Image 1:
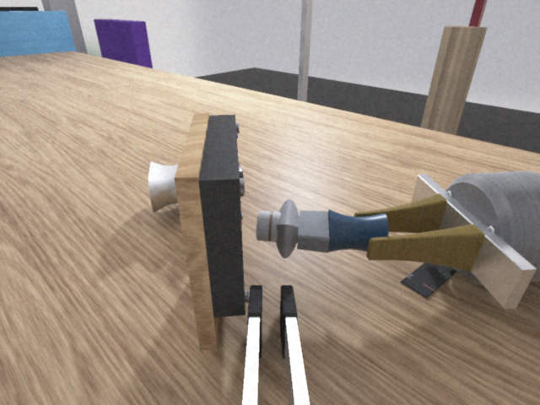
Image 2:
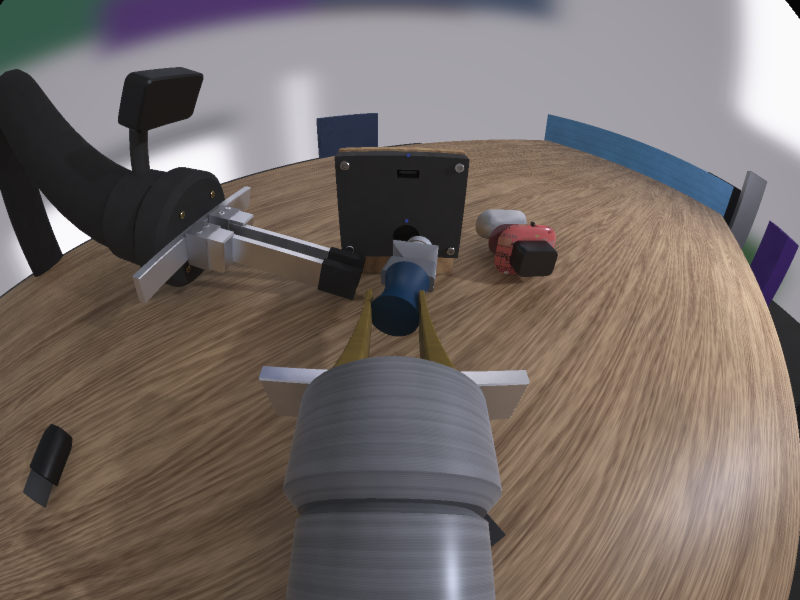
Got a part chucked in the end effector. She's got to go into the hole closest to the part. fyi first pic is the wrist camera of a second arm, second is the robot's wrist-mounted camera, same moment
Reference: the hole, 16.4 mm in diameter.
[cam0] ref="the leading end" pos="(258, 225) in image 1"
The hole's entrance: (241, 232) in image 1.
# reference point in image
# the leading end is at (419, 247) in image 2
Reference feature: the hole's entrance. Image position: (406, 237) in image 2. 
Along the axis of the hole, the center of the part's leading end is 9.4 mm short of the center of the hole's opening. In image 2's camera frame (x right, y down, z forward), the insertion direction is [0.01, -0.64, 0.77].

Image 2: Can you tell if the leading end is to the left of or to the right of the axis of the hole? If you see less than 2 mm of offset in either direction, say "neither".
Right

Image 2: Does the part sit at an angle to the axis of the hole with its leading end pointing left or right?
Right

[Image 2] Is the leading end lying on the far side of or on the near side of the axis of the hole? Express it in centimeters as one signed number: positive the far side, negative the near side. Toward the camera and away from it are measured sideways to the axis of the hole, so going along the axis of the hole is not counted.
0.3

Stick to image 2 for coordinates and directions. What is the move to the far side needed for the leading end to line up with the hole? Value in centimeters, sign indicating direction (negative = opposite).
-0.3
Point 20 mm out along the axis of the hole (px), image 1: (280, 230)
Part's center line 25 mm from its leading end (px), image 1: (305, 229)
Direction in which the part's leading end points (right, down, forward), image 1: [-0.99, -0.07, 0.11]
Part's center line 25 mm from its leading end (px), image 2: (411, 269)
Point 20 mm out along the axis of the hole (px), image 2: (406, 252)
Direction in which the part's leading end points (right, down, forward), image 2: [0.24, -0.62, 0.75]
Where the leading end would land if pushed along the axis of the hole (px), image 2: (418, 240)
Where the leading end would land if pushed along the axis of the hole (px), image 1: (240, 226)

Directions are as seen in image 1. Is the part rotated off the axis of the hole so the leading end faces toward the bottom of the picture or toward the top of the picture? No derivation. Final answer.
Up

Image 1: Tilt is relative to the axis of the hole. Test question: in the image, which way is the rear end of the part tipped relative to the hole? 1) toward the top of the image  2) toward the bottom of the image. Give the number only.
2
